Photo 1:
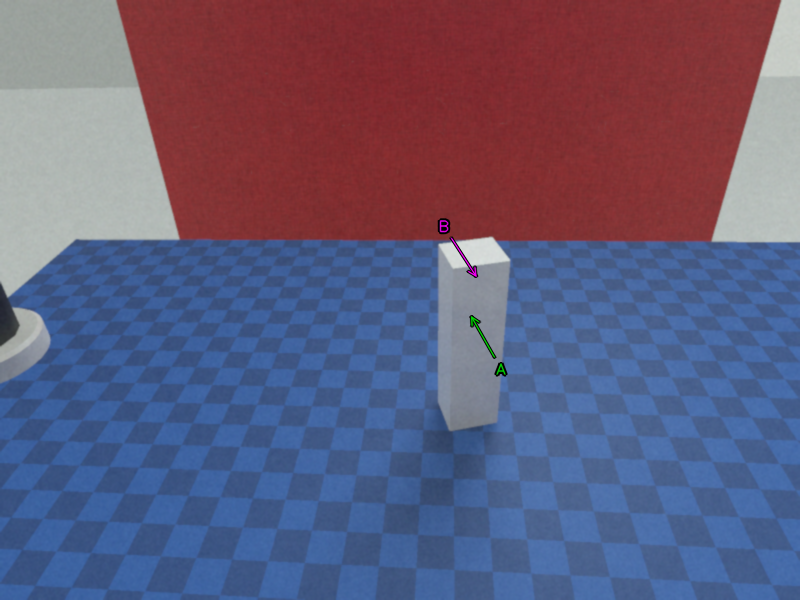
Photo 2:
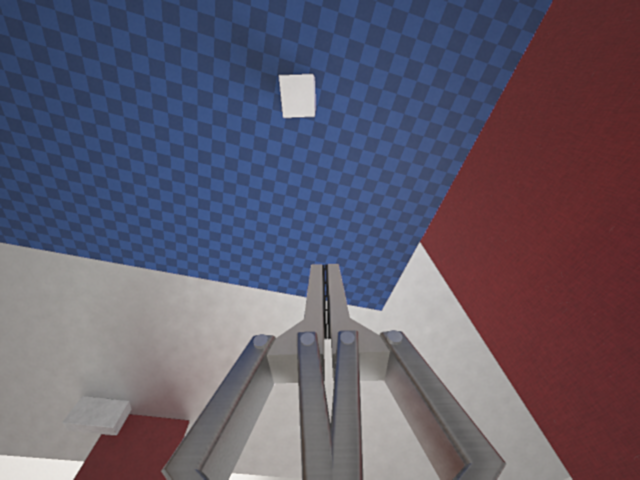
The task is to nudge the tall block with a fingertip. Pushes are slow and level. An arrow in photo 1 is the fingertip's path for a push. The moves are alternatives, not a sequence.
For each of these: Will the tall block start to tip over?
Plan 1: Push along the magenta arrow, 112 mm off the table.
Yes.
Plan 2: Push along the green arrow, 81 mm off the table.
Yes.
